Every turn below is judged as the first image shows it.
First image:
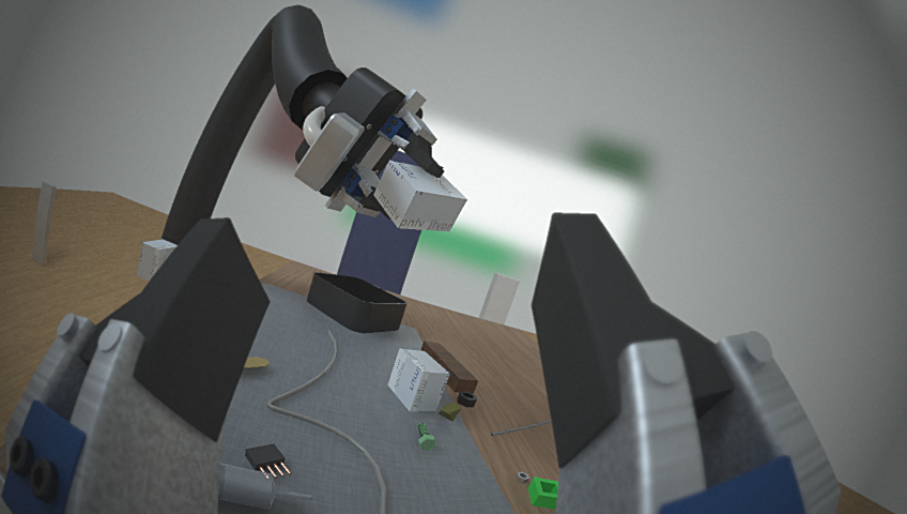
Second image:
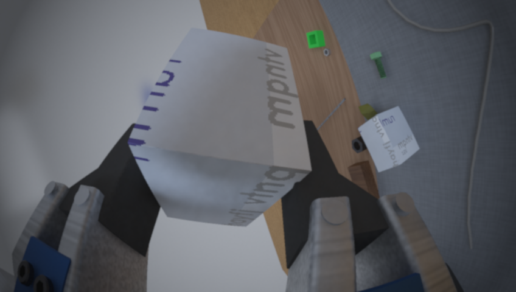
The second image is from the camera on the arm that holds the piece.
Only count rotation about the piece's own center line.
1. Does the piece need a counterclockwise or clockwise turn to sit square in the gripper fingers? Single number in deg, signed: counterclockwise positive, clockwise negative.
-16
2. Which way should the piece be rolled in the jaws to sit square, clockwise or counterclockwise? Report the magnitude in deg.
clockwise, 16 degrees
